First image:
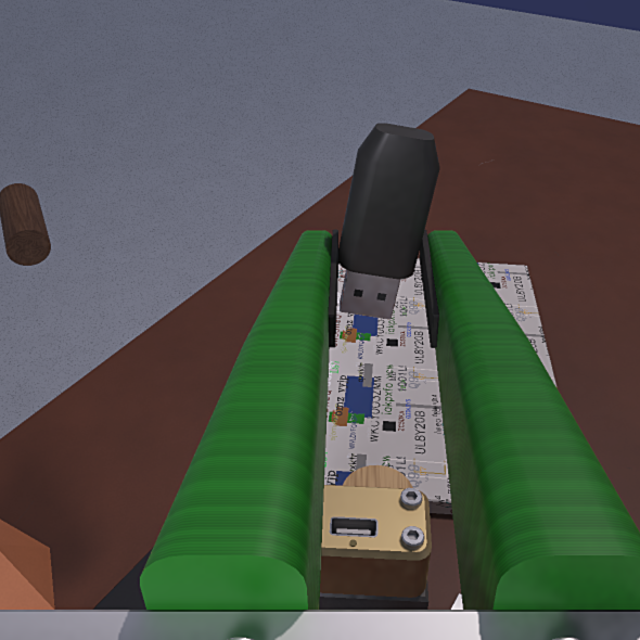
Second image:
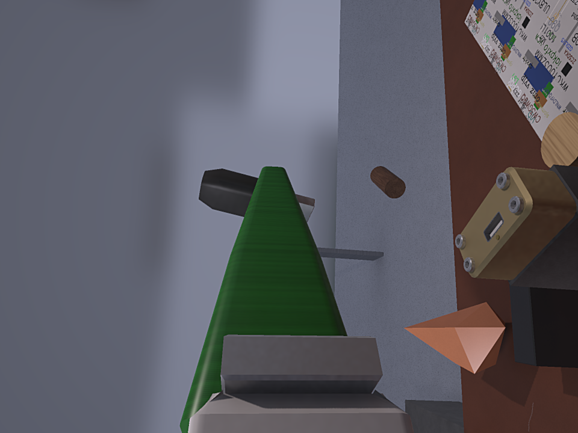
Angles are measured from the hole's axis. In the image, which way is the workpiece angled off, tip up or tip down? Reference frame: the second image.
Tip down

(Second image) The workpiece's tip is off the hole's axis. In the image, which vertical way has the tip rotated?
Down

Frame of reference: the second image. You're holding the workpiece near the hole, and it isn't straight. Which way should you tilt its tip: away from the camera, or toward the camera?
toward
